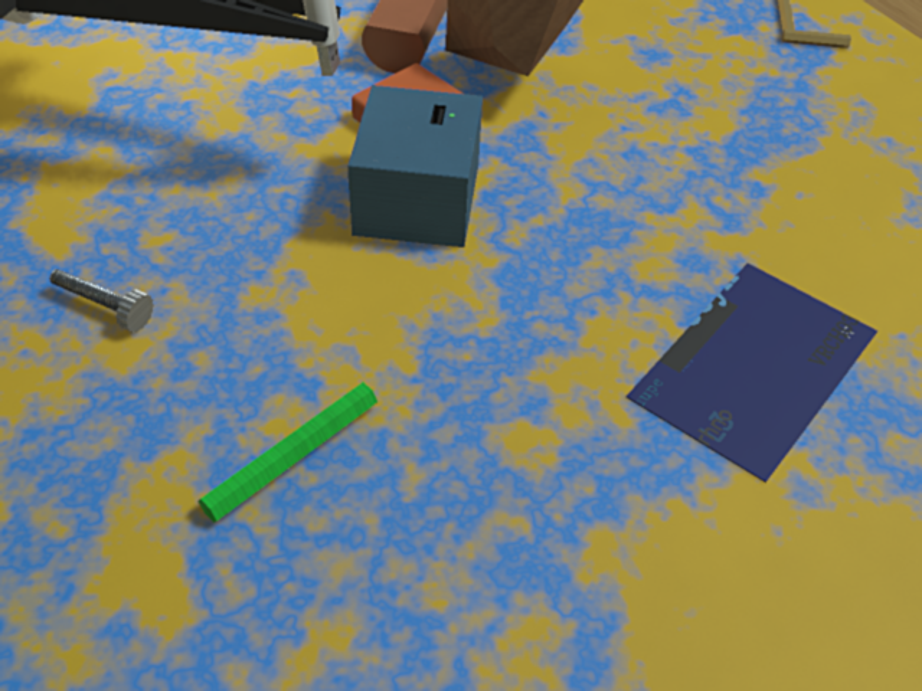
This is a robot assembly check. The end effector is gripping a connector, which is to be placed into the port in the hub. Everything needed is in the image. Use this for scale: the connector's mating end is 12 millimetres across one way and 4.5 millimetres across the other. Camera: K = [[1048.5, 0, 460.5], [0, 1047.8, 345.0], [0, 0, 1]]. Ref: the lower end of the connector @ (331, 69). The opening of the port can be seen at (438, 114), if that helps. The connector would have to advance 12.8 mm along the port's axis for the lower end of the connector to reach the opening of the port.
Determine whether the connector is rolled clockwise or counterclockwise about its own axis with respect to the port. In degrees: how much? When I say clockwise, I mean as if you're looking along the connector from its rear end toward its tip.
Clockwise, 2 deg
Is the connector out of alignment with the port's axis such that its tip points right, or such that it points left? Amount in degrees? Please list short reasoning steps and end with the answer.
Tip at (331, 69)
20 mm back along its center line: (322, 18)
If it were straight, that would be at (327, 22)
The difference has a component of 6.0 px left
At about 2.75 px/mm, that's 6.0 / 2.75 = 2.2 mm
Its rear end leans asin(2.2 / 20) = 6° that way, so its tip points right
Answer: Right, 6 deg
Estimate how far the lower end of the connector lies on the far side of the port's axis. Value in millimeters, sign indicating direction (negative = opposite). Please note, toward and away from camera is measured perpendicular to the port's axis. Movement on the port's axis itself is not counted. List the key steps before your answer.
Tip at (331, 69), port at (438, 114)
Gap along the axis ≈ 12.8 mm
Pushed straight in, it lands at (333, 97)
Its miss has a component of 18.2 px away from the camera
Scale that way ≈ 1.58 px/mm
Offset = 18.2 / 1.58 = 11.5 mm
Answer: 11.5
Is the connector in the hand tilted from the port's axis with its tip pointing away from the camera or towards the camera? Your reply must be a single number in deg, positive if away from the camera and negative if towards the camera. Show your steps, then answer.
Tip at (331, 69)
20 mm back along its center line: (322, 18)
If it were straight, that would be at (327, 22)
The difference has a component of 5.3 px away from the camera
At about 1.52 px/mm, that's 5.3 / 1.52 = 3.5 mm
Its rear end leans asin(3.5 / 20) = 10° that way, so its tip points towards the camera
Answer: -10
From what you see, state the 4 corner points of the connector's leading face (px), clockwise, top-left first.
(329, 62), (340, 62), (333, 76), (321, 76)
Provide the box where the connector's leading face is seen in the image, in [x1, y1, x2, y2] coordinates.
[321, 62, 340, 76]
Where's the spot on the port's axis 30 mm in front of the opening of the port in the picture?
(439, 46)
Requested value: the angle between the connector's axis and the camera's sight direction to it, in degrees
66 deg
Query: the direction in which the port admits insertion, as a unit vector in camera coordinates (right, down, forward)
[-0.03, 0.65, 0.76]
